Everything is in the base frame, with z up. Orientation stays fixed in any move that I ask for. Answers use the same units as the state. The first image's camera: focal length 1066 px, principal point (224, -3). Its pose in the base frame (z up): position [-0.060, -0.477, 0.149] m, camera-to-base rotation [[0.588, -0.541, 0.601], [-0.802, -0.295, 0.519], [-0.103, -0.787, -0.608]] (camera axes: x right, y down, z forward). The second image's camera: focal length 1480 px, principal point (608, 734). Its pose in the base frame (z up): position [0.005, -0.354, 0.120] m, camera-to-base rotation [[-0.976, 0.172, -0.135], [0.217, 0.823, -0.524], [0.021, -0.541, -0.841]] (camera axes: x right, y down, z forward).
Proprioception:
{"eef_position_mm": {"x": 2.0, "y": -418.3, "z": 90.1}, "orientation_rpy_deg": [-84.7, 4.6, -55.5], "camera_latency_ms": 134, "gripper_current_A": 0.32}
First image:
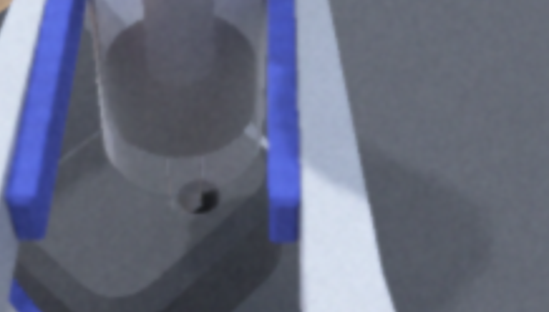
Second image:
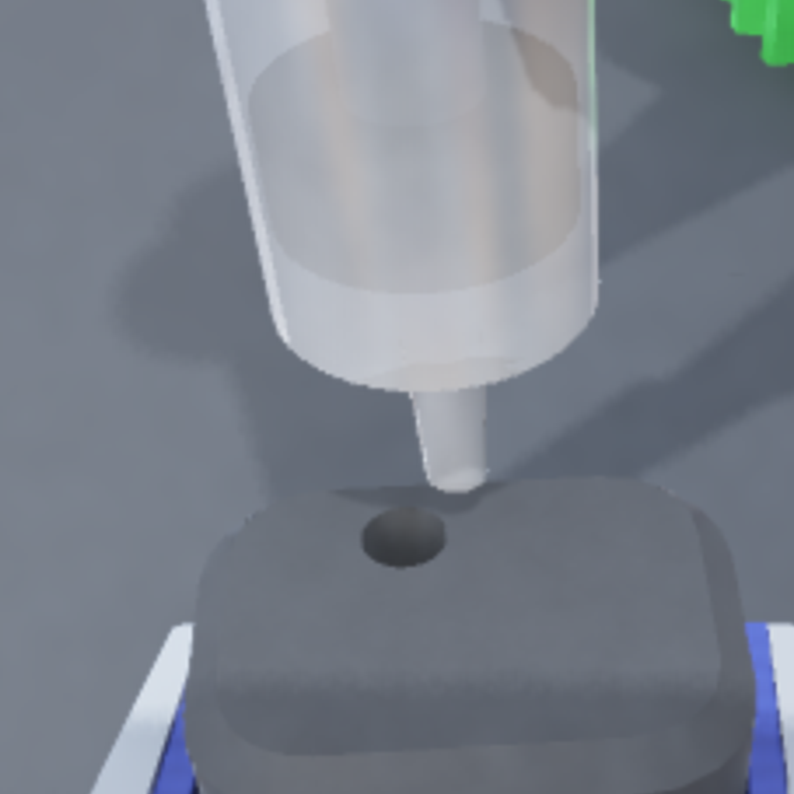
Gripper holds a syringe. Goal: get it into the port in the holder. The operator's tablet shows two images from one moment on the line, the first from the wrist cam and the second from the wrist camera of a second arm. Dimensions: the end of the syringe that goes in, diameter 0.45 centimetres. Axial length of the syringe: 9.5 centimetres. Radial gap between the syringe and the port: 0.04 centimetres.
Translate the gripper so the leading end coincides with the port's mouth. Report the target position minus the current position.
{"x": 3.7, "y": 1.3, "z": -3.5}
